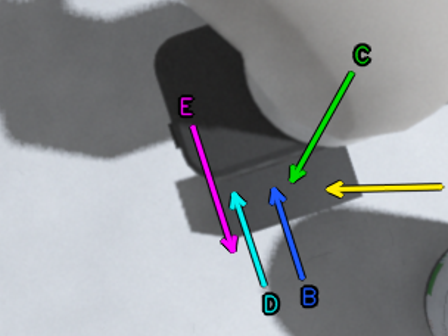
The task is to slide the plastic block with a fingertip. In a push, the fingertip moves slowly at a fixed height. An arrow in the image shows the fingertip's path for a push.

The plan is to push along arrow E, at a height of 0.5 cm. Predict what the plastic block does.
It slides, and turns counterclockwise by about 55° (seen from above).
